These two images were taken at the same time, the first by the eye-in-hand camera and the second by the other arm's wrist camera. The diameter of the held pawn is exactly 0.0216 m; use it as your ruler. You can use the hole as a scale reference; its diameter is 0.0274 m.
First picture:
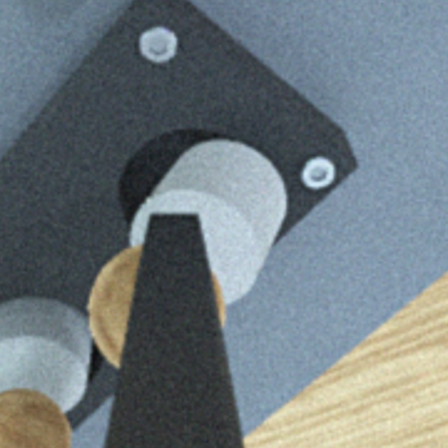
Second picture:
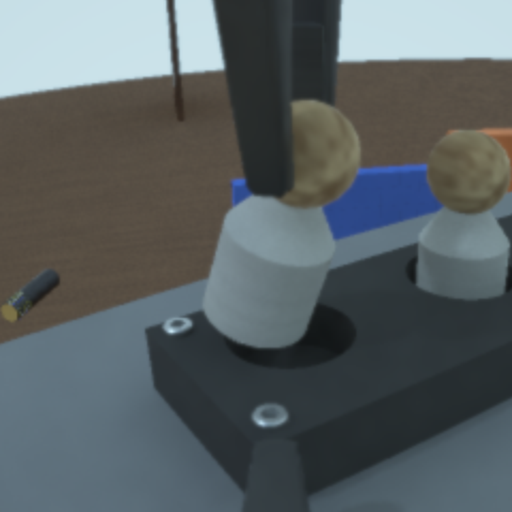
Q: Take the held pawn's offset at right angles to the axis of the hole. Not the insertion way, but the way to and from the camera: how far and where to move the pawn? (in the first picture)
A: 2.4 mm farther from the camera
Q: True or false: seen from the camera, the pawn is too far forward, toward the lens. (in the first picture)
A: True
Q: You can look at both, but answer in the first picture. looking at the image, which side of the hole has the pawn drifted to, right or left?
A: right
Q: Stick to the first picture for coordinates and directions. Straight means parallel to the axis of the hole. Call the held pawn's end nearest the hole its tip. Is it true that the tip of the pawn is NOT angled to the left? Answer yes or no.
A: yes
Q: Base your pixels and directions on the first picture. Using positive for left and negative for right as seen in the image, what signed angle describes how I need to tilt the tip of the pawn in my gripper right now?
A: 18.9°
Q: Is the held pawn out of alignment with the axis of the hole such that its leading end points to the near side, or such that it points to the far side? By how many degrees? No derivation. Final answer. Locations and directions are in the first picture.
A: Far side, 3.3°
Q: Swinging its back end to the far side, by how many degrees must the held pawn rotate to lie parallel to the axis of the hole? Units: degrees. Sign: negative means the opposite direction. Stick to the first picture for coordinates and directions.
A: 3.3
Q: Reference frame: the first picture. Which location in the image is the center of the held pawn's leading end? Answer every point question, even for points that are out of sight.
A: (227, 194)
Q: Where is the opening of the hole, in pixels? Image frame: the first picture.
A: (191, 195)
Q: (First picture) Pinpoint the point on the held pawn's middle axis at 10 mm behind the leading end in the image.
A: (211, 220)
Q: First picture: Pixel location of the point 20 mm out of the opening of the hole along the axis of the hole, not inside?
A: (193, 255)
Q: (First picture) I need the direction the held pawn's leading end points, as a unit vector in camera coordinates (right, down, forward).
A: [0.33, -0.43, 0.84]
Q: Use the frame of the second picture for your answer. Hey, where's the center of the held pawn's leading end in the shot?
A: (254, 314)
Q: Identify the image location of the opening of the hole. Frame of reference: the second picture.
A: (290, 332)
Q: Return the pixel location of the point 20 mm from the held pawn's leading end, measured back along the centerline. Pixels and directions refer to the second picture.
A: (280, 232)
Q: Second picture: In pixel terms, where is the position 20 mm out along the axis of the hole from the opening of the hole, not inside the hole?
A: (286, 243)
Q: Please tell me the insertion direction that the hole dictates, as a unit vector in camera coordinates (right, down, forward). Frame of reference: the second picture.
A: [0.04, 0.84, 0.54]
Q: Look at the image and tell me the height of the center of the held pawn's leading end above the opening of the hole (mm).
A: 5.0 mm
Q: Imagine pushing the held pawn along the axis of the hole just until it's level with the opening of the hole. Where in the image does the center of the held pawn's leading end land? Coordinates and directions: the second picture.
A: (256, 335)
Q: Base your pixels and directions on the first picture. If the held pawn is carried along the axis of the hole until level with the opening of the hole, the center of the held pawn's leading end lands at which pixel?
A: (226, 181)
